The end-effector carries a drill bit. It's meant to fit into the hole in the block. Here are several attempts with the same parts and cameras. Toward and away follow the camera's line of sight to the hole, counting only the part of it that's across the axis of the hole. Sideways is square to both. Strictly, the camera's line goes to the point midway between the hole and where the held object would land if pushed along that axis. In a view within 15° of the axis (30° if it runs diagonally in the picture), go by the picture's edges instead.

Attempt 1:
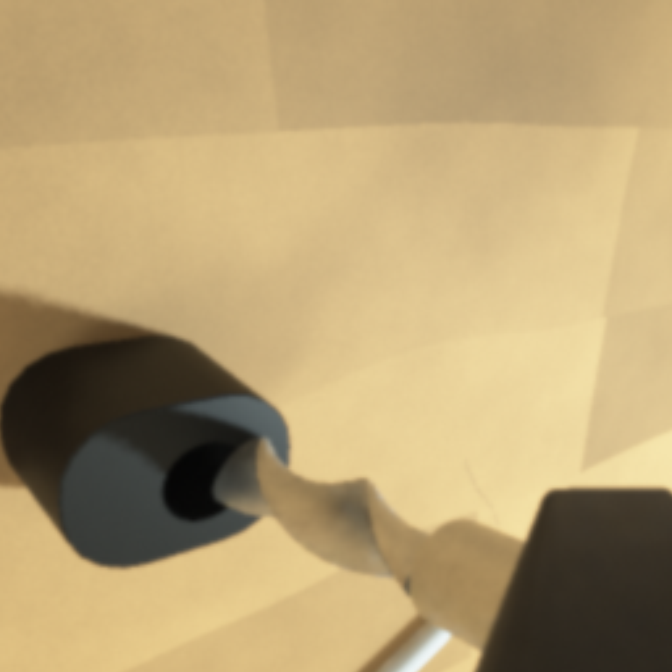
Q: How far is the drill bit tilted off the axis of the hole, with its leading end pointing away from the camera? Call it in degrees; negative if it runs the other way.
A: 14

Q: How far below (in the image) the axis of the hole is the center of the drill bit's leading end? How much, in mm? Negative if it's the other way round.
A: -5.0

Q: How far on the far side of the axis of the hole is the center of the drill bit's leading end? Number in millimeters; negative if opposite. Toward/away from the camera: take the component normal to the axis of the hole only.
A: 1.9
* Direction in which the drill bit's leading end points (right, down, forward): [-0.65, -0.17, 0.74]

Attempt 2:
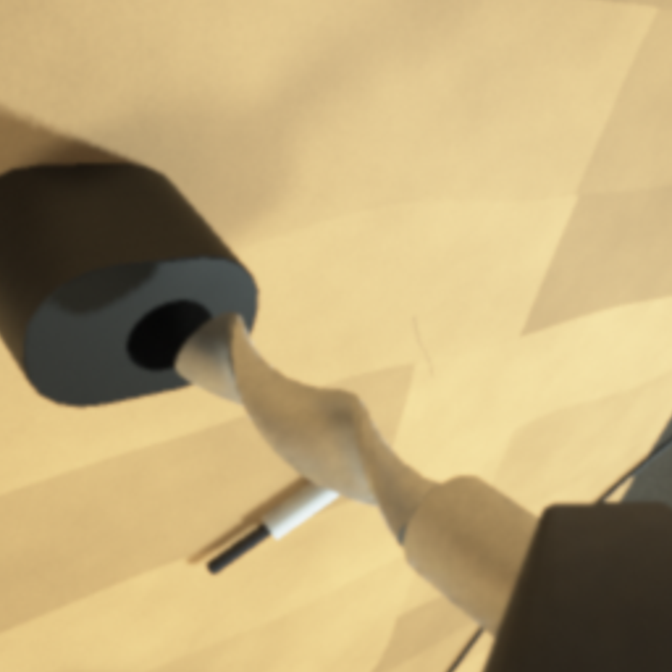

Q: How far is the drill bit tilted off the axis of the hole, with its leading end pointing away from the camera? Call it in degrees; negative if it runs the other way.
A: 17

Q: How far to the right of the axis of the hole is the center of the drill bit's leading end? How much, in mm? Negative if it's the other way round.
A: 3.5

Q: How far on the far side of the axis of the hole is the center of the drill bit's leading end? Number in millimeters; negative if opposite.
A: -5.1
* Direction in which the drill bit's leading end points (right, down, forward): [-0.68, -0.41, 0.61]

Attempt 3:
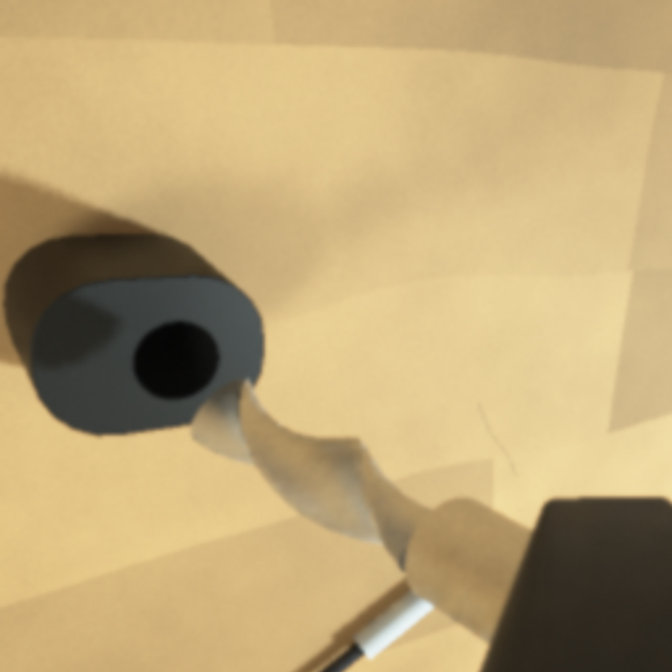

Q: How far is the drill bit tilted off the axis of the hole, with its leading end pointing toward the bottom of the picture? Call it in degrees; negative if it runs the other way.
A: 5

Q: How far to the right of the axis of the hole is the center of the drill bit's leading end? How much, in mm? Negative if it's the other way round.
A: 1.2

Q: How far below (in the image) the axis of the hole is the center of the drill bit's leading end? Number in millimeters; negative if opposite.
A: 1.8
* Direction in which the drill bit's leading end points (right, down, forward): [-0.68, -0.29, 0.68]
